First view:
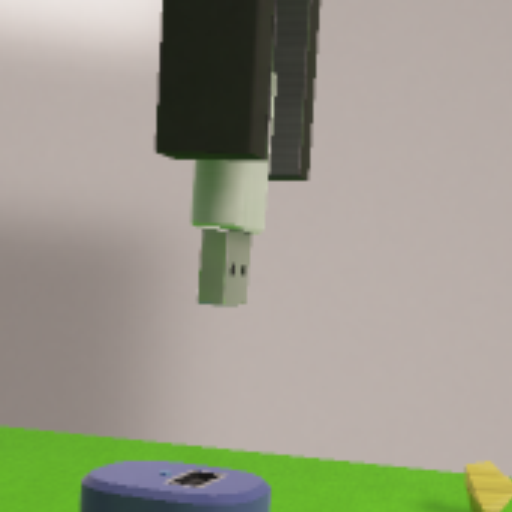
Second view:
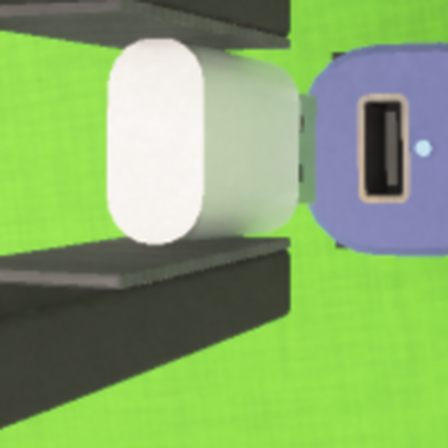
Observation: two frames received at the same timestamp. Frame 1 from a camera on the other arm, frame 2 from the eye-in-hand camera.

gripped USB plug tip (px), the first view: [222, 304]
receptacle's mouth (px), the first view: [196, 478]
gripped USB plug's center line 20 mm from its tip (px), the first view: [231, 179]
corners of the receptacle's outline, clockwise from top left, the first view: [167, 482], [194, 471], [223, 475], [198, 486]
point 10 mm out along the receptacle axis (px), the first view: [200, 419]
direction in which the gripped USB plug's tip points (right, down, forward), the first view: [-0.08, 0.99, 0.14]
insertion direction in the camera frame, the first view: [-0.08, 0.99, 0.11]
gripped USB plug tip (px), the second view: [297, 150]
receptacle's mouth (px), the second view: [383, 148]
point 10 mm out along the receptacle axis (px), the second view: [363, 149]
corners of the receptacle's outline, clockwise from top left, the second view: [363, 101], [402, 99], [403, 197], [365, 197]
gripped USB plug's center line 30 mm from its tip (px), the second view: [189, 142]
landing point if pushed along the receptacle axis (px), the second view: [366, 148]
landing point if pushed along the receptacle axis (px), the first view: [209, 480]
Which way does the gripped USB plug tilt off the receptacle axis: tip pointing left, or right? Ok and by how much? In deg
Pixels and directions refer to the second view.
right, 1°
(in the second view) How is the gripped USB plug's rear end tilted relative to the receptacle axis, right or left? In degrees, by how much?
left, 1°
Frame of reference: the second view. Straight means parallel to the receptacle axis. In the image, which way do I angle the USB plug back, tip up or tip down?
Tip up
